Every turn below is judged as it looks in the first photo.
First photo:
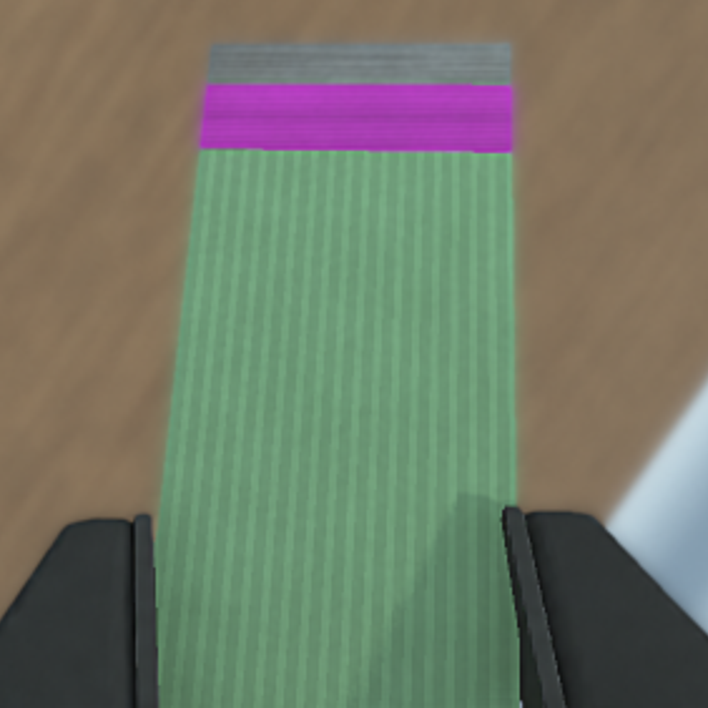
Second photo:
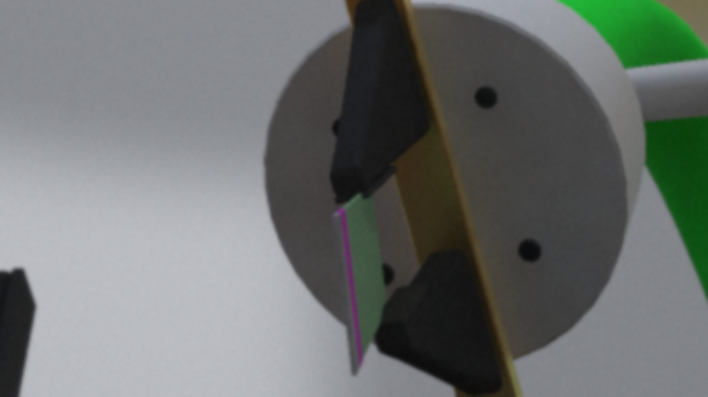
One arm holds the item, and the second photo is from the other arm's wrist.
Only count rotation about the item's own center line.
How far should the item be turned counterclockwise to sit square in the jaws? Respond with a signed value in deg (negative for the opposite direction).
-8
